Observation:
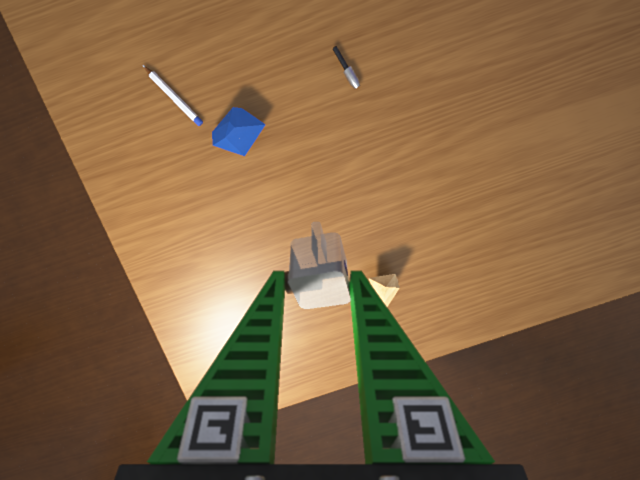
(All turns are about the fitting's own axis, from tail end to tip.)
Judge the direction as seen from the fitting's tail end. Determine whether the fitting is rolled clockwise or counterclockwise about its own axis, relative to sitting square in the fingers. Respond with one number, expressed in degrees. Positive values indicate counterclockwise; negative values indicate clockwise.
14
